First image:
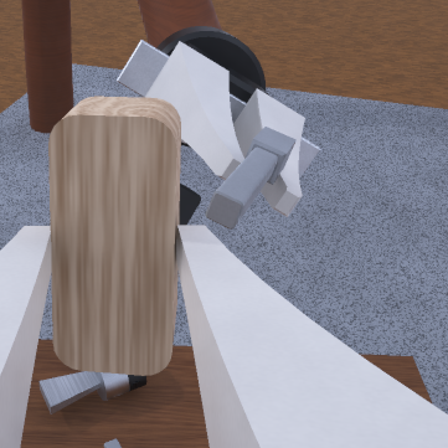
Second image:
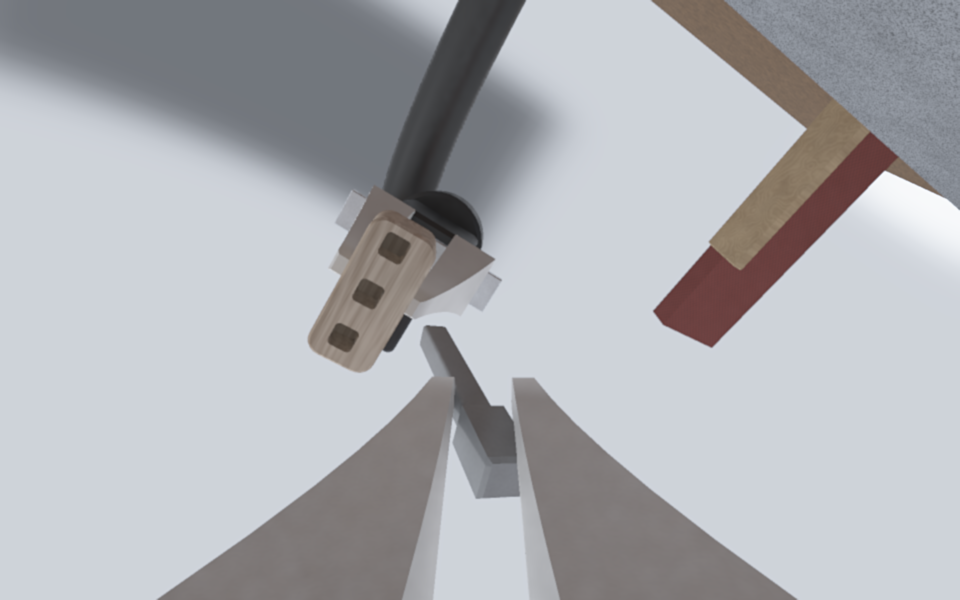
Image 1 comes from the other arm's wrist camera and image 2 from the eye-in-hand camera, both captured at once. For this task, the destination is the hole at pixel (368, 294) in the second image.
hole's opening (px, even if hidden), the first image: [118, 217]
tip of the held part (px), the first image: [223, 210]
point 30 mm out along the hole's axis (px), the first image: [133, 178]
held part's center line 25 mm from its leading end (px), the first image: [246, 182]
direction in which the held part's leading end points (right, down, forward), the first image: [-0.39, 0.20, -0.90]
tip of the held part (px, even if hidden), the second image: [432, 335]
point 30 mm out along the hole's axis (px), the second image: [355, 322]
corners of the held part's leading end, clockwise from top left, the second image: [424, 325], [445, 327], [440, 345], [420, 344]
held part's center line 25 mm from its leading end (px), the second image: [453, 375]
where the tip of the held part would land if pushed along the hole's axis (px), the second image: [432, 323]
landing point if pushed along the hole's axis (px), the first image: [224, 229]

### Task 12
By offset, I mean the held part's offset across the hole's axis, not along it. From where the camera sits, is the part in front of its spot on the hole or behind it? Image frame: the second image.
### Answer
behind

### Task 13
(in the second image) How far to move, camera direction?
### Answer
5.9 mm toward the camera.

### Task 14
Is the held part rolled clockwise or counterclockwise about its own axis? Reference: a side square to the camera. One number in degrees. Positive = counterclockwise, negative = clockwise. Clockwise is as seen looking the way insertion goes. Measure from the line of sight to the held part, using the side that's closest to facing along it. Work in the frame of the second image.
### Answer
-35

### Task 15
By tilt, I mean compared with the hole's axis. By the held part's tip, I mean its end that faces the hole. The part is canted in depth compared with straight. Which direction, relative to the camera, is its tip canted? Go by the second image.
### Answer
Toward the camera

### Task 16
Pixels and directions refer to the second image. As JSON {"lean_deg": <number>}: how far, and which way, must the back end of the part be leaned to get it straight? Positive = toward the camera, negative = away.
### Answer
{"lean_deg": 5}

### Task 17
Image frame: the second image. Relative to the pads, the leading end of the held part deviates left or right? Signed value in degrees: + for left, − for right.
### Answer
19

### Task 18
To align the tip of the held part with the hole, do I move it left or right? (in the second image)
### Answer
left

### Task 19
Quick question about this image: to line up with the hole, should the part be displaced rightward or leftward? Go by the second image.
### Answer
It should be displaced leftward.

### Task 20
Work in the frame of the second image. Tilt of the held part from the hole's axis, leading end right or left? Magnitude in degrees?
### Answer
15° left

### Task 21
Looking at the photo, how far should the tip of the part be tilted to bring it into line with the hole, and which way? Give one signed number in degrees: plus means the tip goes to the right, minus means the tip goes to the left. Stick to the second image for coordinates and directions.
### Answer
15°

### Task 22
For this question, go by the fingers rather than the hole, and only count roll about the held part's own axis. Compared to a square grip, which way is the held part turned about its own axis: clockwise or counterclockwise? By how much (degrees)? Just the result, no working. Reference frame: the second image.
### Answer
14° clockwise

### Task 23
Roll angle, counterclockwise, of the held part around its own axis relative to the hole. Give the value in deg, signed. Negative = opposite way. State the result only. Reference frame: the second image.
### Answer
19

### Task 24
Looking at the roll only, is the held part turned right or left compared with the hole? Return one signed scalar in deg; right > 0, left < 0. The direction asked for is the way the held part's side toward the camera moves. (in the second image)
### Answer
-19

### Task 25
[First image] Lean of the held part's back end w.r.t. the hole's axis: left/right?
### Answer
right
